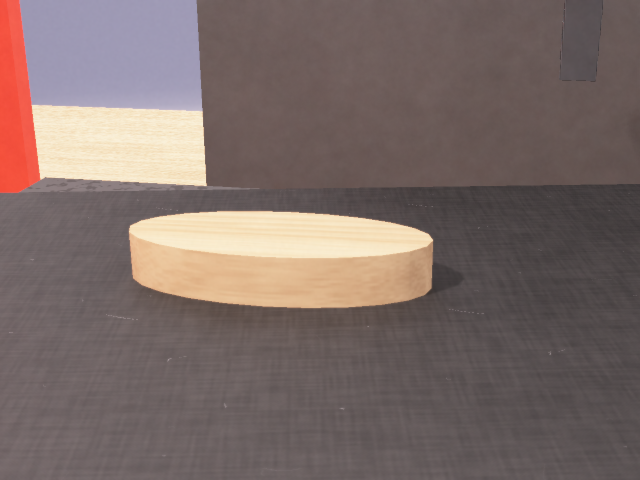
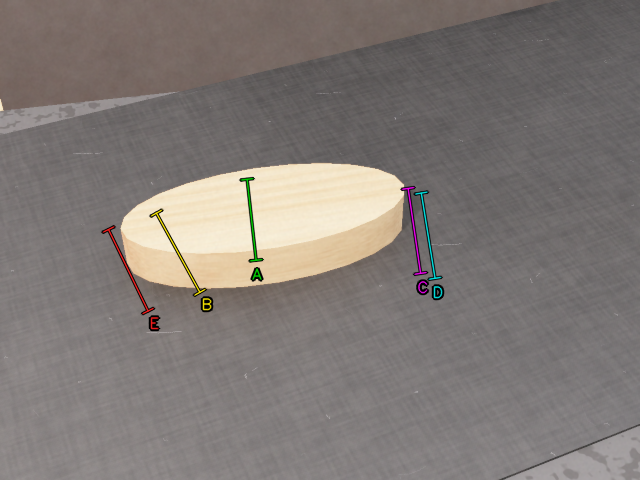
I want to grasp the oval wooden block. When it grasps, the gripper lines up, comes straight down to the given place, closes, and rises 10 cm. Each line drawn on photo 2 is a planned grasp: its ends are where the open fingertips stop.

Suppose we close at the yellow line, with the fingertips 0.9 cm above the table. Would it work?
Yes
